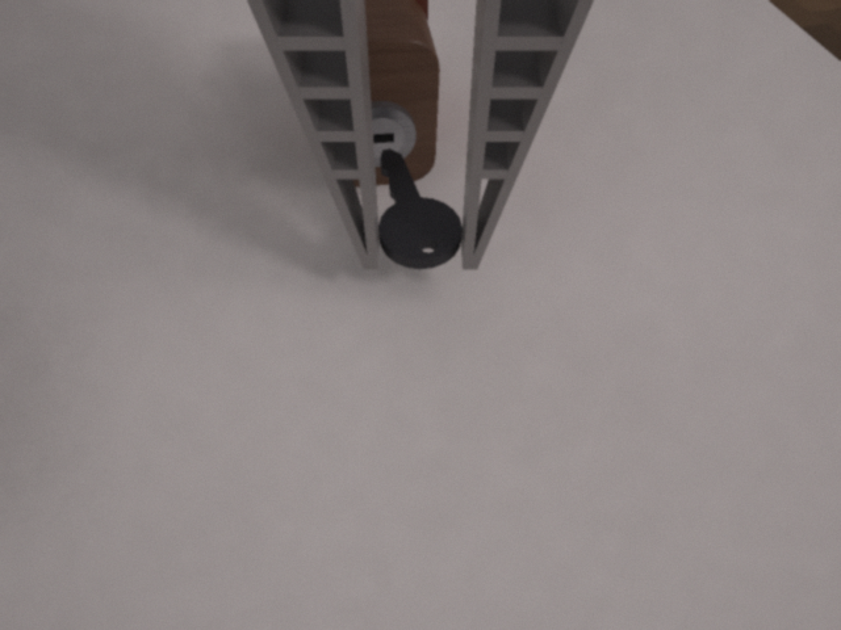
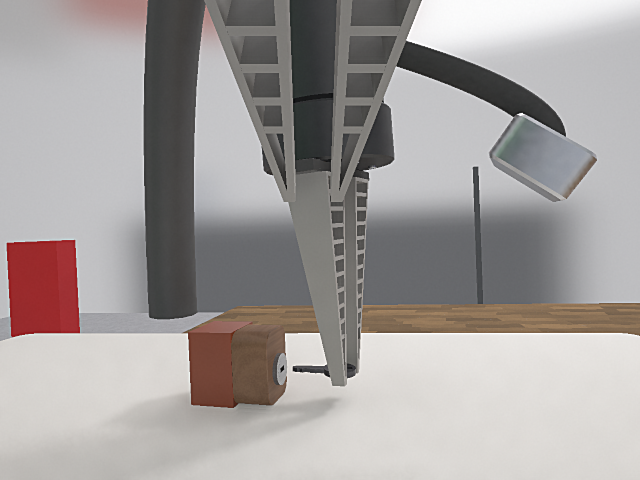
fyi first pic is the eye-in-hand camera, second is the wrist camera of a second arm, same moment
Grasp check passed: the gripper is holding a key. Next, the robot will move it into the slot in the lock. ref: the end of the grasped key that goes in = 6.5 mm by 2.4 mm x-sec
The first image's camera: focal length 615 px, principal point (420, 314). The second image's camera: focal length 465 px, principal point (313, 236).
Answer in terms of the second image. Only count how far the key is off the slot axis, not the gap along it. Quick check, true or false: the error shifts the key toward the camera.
False
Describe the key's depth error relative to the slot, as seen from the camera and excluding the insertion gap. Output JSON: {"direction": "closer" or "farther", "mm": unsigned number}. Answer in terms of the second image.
{"direction": "farther", "mm": 1}
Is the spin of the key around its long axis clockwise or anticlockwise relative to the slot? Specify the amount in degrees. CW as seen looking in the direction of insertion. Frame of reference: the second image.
Anticlockwise, 1 degree
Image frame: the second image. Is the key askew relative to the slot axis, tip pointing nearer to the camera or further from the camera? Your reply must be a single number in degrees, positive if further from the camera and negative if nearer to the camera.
-10
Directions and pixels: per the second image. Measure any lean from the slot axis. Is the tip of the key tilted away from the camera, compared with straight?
No
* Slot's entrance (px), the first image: (380, 138)
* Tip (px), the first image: (386, 152)
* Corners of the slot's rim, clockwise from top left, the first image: (367, 134), (394, 132), (394, 142), (367, 143)
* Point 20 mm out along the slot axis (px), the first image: (389, 188)
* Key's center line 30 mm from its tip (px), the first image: (422, 236)
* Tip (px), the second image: (292, 368)
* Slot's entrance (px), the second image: (282, 369)
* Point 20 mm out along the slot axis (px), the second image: (313, 370)
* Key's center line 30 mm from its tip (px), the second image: (342, 370)
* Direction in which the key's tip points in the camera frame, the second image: [-0.99, -0.01, 0.10]
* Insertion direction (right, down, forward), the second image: [-0.96, 0.03, 0.27]
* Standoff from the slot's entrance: 6 mm
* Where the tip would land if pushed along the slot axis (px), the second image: (282, 368)
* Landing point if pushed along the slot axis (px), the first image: (383, 137)
